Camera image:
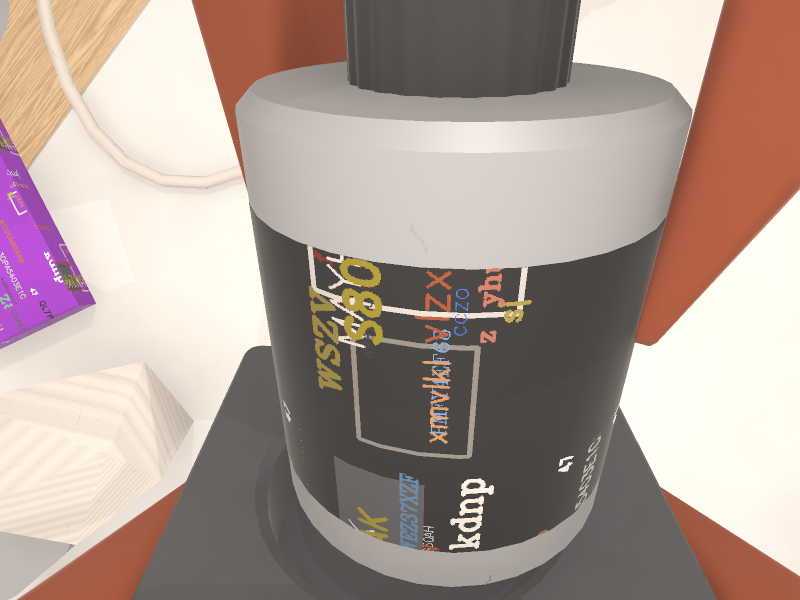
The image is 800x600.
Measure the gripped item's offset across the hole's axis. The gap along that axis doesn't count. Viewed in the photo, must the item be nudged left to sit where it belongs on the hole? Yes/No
Yes
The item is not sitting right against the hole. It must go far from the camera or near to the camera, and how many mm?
Far from the camera, by 3.5 mm.
